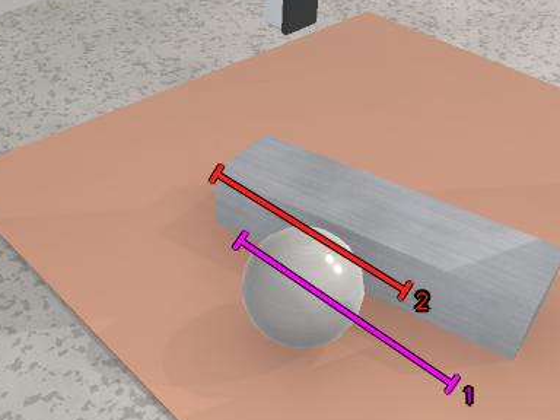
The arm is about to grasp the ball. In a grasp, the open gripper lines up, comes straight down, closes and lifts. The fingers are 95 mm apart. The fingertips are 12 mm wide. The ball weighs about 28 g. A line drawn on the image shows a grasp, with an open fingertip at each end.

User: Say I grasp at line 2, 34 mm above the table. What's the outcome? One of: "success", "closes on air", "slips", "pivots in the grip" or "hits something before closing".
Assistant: slips
